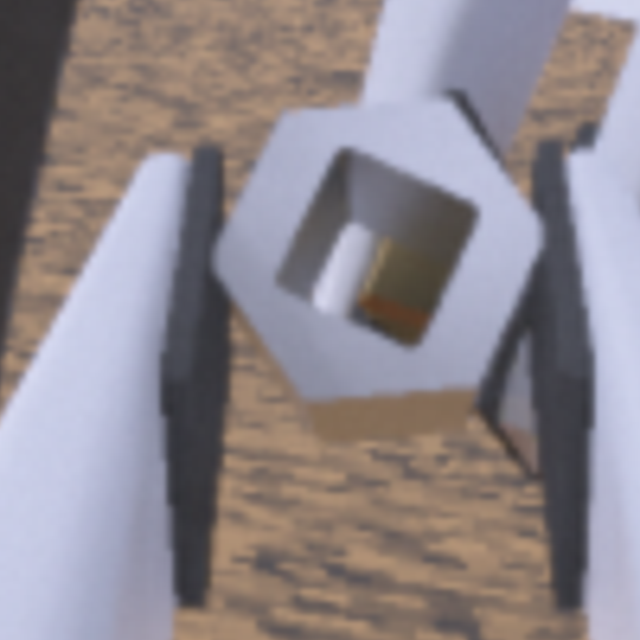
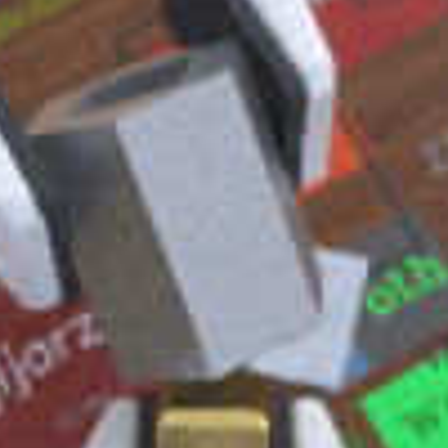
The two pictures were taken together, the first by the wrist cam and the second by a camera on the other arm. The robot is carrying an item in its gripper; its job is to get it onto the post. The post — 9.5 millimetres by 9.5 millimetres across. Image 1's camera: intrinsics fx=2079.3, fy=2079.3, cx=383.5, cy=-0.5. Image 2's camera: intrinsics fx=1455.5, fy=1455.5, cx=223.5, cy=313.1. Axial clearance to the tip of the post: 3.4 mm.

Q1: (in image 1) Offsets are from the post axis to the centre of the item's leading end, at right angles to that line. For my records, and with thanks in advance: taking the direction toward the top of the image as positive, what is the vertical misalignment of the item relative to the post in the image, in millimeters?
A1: -4.5 mm

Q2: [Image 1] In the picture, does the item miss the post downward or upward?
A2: It misses downward in the picture.

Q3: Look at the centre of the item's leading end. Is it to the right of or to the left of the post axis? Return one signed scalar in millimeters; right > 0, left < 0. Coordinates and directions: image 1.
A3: -2.8

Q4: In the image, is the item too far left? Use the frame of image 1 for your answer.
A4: Yes

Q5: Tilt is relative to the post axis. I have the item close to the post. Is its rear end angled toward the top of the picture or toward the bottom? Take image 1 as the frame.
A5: Bottom

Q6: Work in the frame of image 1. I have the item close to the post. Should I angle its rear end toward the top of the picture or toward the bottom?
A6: Top

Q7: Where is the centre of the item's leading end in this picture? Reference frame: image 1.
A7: [380, 311]

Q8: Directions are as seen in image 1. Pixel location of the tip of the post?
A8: [431, 261]

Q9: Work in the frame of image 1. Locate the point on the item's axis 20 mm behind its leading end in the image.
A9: [378, 255]

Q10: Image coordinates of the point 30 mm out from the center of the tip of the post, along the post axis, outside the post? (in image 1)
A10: [286, 106]

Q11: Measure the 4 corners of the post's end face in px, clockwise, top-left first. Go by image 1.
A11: [405, 198], [499, 228], [458, 327], [364, 295]

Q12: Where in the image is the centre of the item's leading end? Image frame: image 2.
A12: [225, 329]

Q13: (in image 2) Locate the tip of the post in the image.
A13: [214, 390]

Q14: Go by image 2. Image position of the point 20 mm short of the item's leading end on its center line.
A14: [144, 119]

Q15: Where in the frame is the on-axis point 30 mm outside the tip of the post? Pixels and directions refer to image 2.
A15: [214, 41]

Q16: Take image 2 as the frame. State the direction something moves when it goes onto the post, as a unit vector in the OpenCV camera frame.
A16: [0.00, 0.92, 0.39]

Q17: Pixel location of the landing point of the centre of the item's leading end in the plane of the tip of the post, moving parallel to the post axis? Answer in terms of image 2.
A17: [225, 364]

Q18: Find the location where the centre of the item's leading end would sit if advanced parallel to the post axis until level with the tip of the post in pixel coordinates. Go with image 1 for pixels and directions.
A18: [395, 324]
